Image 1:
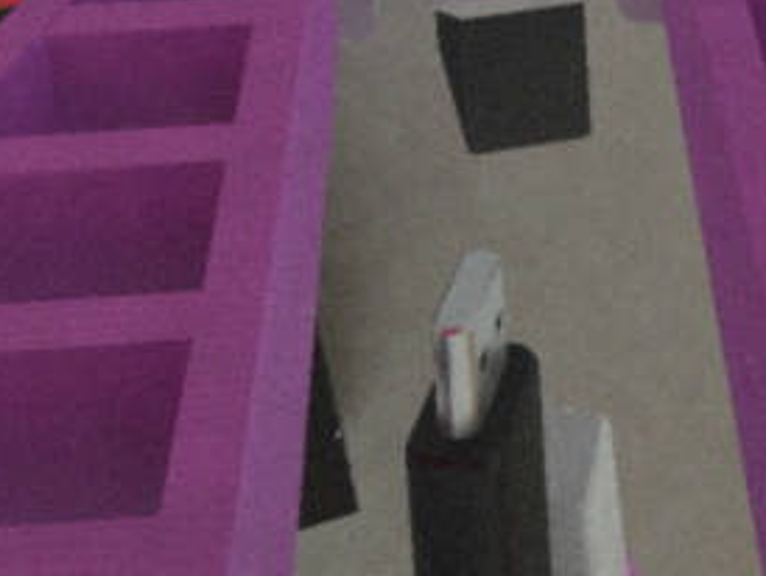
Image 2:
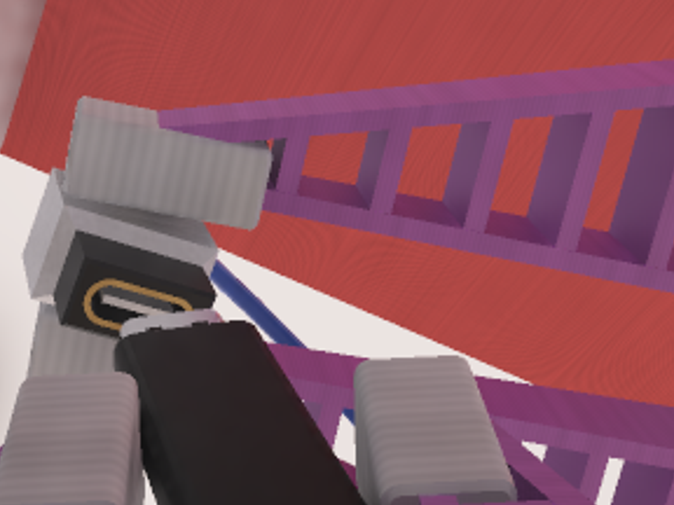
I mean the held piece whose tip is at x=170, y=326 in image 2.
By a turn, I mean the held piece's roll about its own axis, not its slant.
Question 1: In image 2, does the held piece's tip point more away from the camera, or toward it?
away
